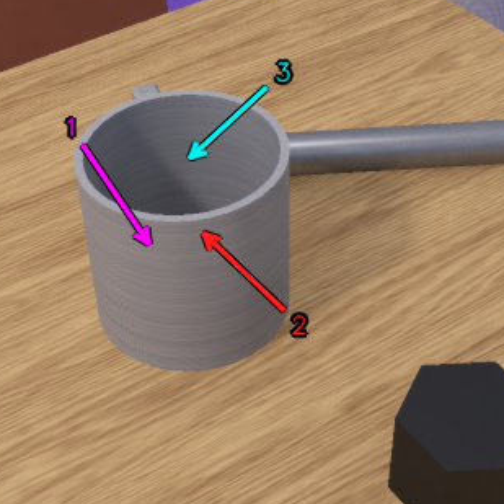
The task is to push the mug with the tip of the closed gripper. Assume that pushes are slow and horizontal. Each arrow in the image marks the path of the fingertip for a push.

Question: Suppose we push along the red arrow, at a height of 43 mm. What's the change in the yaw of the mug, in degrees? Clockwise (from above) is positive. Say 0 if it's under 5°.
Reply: 0
